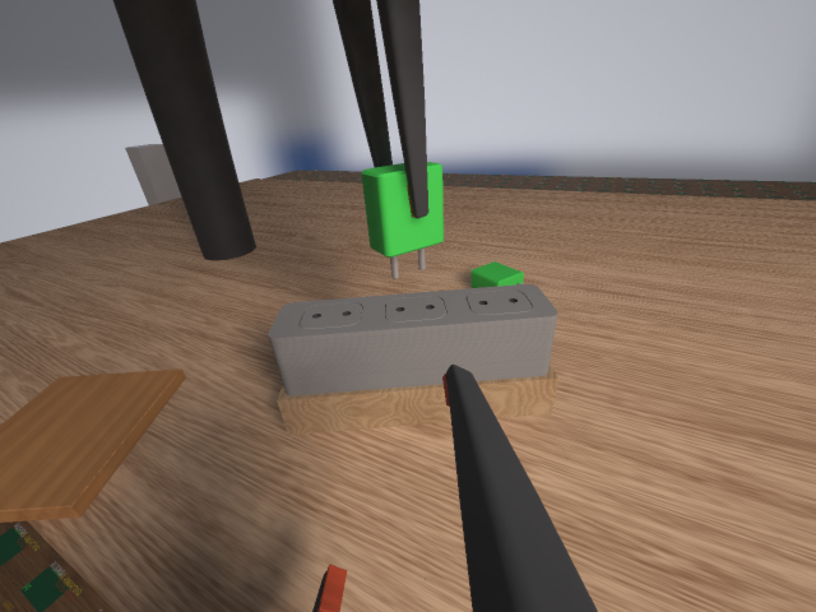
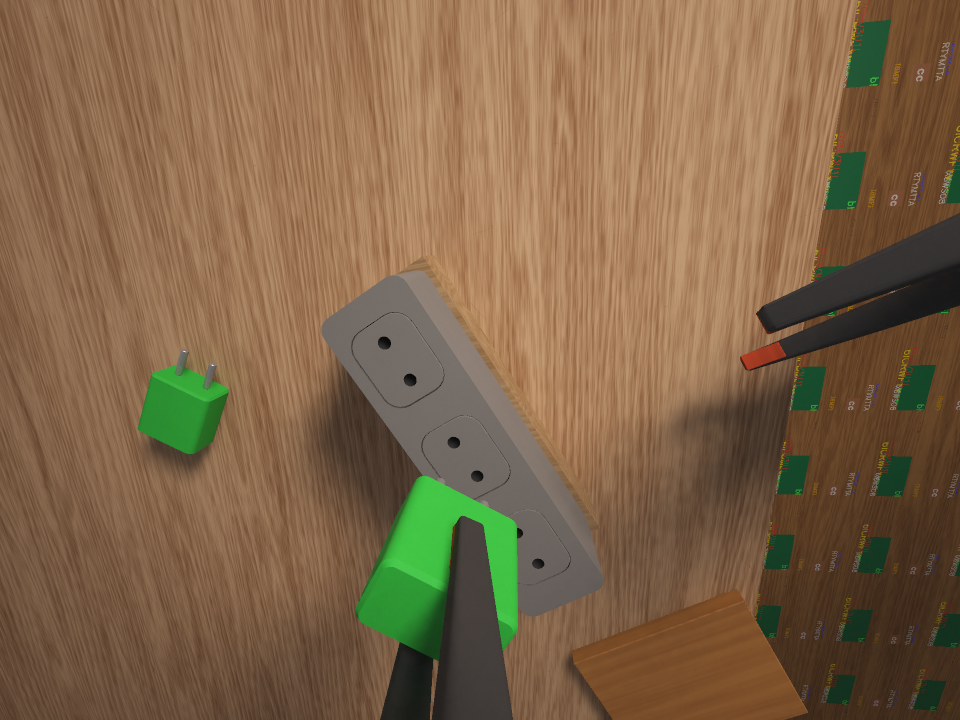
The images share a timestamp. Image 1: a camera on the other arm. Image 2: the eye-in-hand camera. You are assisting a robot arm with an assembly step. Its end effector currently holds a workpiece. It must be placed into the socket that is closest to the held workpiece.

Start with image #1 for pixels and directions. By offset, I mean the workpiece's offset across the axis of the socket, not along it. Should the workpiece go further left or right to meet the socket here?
right
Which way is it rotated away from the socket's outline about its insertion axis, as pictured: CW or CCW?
CCW
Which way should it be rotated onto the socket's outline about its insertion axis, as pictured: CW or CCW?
CW
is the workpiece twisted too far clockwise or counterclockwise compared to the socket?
counterclockwise
